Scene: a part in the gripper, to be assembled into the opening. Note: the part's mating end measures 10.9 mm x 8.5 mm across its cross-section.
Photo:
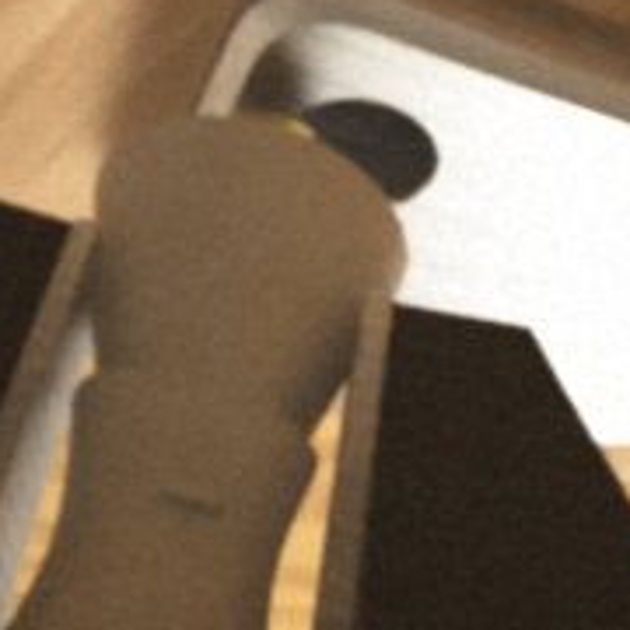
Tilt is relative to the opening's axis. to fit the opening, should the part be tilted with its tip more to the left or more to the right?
left
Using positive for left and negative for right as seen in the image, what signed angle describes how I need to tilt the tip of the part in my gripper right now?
3°
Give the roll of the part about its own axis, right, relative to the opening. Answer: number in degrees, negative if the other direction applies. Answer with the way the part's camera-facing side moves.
-1
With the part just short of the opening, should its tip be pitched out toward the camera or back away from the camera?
Out toward the camera
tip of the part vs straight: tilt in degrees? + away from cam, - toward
+4°
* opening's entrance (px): (359, 156)
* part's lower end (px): (268, 167)
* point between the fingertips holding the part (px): (229, 299)
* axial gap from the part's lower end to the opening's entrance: 3 mm
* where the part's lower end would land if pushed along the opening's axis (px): (275, 134)
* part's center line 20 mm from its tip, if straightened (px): (225, 399)
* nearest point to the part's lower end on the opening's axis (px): (356, 189)
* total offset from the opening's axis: 7 mm
